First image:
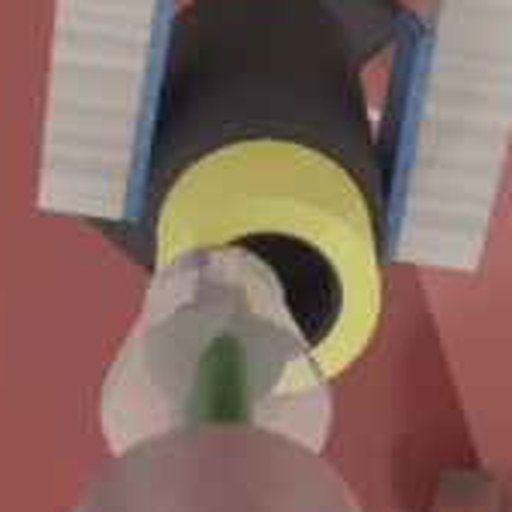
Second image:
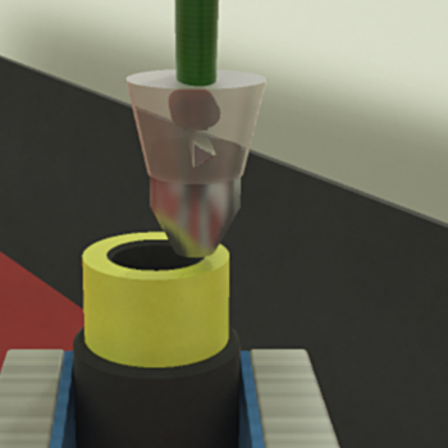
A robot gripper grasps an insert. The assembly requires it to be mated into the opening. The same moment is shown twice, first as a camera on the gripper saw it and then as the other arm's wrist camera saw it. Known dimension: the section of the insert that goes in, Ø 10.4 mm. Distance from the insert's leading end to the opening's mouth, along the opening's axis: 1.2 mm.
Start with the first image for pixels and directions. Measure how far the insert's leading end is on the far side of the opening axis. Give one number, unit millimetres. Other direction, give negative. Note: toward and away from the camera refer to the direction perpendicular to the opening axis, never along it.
-3.1
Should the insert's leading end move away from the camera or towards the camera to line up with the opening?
away
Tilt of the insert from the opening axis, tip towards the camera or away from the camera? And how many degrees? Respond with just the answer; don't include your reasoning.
1 deg away
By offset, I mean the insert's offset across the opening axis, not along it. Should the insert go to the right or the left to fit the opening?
It should go to the right.
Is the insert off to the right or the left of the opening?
It's off to the left.
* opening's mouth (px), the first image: [267, 298]
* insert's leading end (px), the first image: [214, 272]
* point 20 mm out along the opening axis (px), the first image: [275, 437]
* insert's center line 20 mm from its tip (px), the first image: [216, 406]
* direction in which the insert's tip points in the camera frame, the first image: [-0.02, -0.40, 0.92]
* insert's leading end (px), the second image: [194, 250]
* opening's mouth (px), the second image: [155, 254]
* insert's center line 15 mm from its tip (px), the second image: [195, 126]
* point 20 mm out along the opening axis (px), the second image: [154, 90]
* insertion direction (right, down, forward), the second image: [0.01, 0.97, 0.23]
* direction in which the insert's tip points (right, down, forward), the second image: [0.00, 0.97, 0.25]
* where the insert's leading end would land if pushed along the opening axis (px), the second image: [194, 260]
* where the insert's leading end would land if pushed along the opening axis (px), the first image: [214, 265]
